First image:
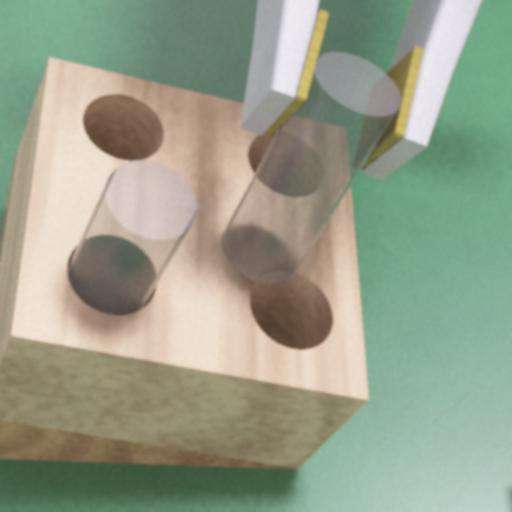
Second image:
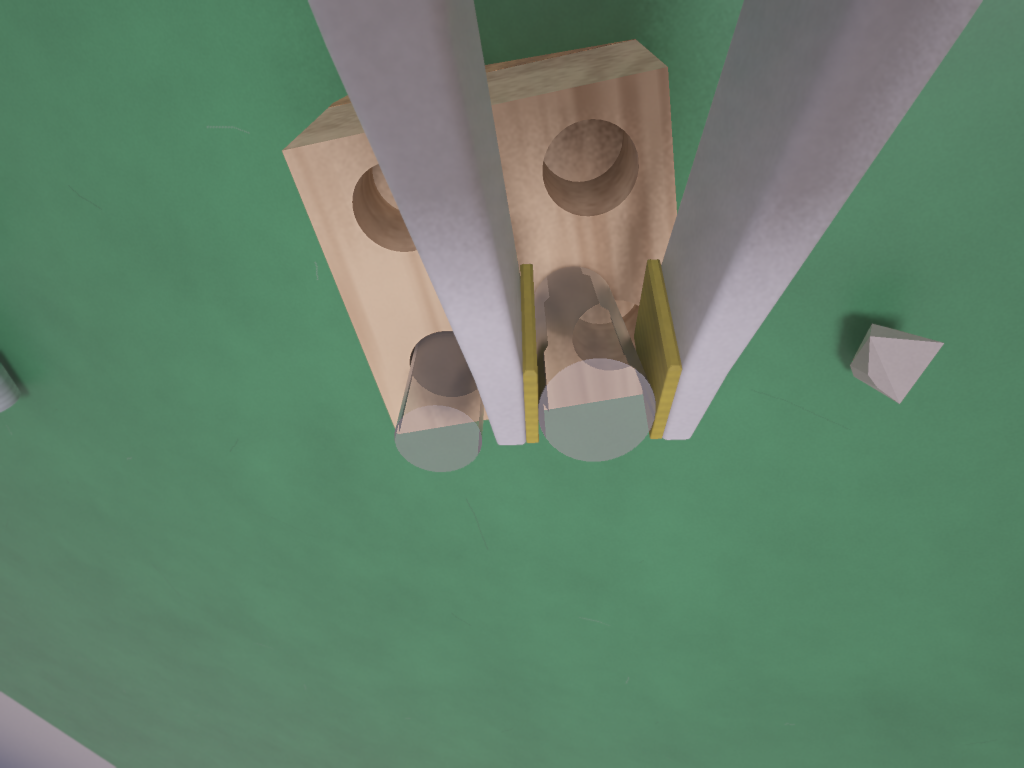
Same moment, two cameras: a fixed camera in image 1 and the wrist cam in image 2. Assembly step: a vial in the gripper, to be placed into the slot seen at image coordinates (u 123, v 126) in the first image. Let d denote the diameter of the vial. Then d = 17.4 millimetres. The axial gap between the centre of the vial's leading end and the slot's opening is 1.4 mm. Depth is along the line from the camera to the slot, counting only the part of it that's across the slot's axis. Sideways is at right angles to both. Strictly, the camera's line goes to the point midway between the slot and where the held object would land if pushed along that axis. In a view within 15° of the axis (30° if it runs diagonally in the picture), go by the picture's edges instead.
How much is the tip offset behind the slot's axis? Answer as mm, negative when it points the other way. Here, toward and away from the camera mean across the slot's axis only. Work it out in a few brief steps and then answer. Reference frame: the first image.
The first image: tip at (258, 254), slot at (123, 126)
The second image: tip at (572, 304), slot at (399, 208)
Let g be the gap along the axis, d the offset away from the first image's camera, and s the offset to the right in the first image
s ≈ 38.5 mm
In the first image it looks -13.1 mm out along the axis: 0.67 g + 0.74 d - 0.09 s = -13.1
In the second image it looks 2.7 mm out along the axis: 0.38 g - 0.88 d - 0.27 s = 2.7
Solving: g = 1.4 mm, d = -14.3 mm
Answer: -14.3
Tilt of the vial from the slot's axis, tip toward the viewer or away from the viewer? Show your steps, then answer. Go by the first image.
If it were straight, the vial would be seen about 39° from end-on
It's seen about 48° from end-on
Its tail end leans 48 - 39 = 9° away from the viewer, so its tip points toward the viewer
Answer: Toward
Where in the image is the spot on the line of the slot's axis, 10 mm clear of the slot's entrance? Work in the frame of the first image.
(136, 98)
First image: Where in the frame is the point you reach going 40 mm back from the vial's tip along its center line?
(338, 116)
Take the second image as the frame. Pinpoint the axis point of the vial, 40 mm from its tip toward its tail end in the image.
(591, 386)
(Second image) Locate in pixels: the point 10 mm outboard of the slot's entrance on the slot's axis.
(391, 227)
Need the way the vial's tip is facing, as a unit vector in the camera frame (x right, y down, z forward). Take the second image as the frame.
[0.00, -0.43, 0.90]
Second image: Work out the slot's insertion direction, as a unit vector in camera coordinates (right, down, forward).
[-0.01, -0.57, 0.82]
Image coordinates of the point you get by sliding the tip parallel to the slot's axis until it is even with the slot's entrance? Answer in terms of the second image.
(572, 301)
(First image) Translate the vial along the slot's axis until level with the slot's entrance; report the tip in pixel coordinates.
(255, 258)
